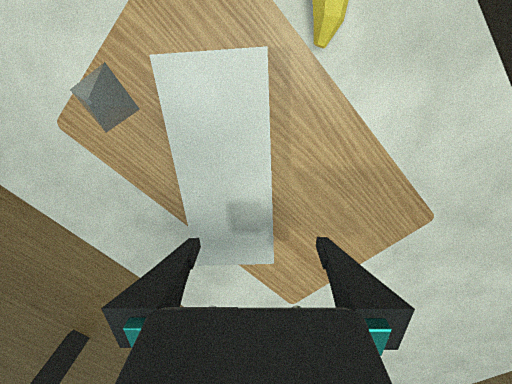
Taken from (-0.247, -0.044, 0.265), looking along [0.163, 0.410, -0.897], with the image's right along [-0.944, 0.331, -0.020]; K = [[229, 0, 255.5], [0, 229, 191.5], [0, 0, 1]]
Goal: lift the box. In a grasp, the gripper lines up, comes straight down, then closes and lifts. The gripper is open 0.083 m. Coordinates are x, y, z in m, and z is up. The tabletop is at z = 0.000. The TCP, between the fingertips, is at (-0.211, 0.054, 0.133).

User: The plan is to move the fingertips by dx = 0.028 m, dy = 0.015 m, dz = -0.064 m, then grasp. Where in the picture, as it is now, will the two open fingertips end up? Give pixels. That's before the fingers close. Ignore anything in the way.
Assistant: (196, 220) and (277, 219)

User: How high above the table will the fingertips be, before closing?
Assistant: 0.069 m

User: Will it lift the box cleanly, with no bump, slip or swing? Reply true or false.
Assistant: false

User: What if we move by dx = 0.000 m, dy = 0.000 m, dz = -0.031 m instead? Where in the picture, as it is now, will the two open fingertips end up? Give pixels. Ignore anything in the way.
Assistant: (209, 218) and (307, 217)

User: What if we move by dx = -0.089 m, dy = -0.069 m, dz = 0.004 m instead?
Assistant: (295, 103) and (459, 100)

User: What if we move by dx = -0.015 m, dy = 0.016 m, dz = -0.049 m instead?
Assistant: (234, 217) and (324, 216)

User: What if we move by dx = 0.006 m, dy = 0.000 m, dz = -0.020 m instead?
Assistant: (199, 228) and (303, 227)

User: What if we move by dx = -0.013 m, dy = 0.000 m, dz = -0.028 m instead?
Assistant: (222, 216) and (324, 215)

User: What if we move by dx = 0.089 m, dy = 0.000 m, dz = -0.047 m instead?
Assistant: (128, 234) and (213, 234)

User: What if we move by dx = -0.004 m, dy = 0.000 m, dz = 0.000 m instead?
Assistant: (205, 240) and (321, 239)

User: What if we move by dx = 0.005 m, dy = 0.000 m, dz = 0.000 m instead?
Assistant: (194, 243) and (309, 242)
